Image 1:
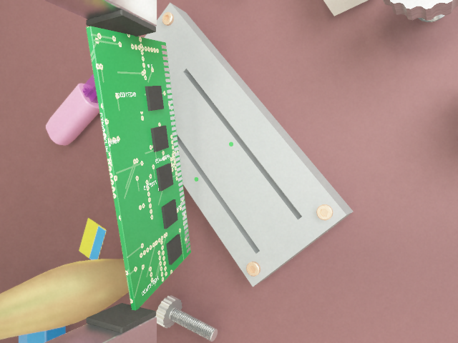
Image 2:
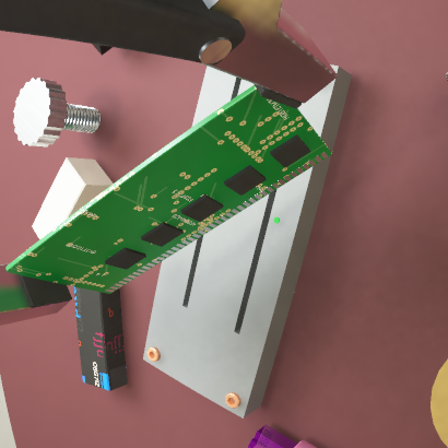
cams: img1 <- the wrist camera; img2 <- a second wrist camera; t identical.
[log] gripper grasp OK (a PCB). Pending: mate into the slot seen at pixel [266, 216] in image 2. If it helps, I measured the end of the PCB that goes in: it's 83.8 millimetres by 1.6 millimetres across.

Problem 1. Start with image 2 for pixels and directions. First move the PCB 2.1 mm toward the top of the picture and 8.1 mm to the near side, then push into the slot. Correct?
No. Tilt the PCB's rear end 16° toward the bottom of the picture and 6° to the far side, pivoting on its leading end. Twist it 40° counterclockwise, as seen from its rear end. Then make that move, and guide it straight in.
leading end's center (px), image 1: x=177, y=153
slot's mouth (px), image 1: x=202, y=173
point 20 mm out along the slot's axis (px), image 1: x=174, y=174
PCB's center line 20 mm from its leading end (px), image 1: x=152, y=163
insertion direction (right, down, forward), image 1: [0.49, 0.00, 0.87]
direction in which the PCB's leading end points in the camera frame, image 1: [0.30, -0.22, 0.93]
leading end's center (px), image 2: x=210, y=228
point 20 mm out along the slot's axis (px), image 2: x=233, y=219
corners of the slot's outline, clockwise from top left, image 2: x=295, y=92, x=301, y=93, x=240, y=331, x=234, y=328
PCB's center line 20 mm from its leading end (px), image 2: x=172, y=210
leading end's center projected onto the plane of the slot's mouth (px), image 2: x=246, y=224
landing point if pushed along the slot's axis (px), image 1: x=205, y=155

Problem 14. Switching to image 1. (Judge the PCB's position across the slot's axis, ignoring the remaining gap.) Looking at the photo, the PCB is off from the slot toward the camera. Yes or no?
Yes

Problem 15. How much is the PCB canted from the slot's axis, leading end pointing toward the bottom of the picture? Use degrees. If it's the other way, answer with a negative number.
-12

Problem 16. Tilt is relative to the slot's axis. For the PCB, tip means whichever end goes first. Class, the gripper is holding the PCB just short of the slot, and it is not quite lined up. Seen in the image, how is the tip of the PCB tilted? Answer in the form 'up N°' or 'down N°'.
up 12°
